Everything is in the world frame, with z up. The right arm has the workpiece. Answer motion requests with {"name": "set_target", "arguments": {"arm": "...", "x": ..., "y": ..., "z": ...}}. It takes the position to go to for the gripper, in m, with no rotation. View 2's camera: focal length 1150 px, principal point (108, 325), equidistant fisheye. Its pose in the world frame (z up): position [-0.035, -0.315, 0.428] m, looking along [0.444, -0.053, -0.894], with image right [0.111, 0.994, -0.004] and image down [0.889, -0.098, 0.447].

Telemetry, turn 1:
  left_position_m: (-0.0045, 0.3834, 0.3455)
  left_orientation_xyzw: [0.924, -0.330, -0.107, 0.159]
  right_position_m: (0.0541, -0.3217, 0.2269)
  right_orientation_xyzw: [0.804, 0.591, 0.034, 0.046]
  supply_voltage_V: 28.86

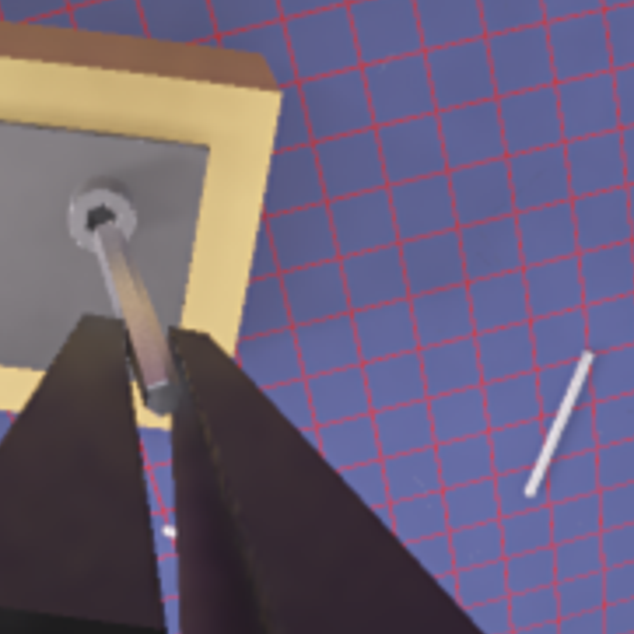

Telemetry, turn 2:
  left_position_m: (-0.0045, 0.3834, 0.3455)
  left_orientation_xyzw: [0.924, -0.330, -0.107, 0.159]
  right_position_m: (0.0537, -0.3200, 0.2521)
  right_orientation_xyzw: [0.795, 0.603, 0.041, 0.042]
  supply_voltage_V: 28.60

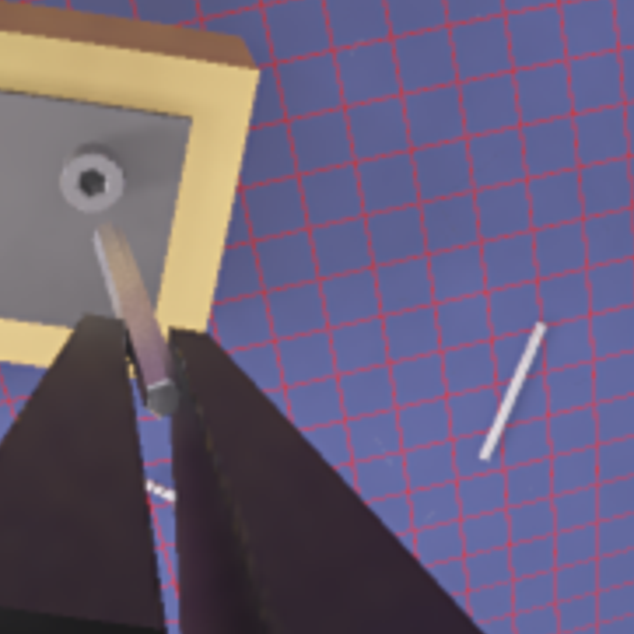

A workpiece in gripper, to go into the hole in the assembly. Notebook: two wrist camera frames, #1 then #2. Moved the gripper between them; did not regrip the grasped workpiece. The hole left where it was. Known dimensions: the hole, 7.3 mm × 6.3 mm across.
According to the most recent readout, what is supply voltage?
28.60 V
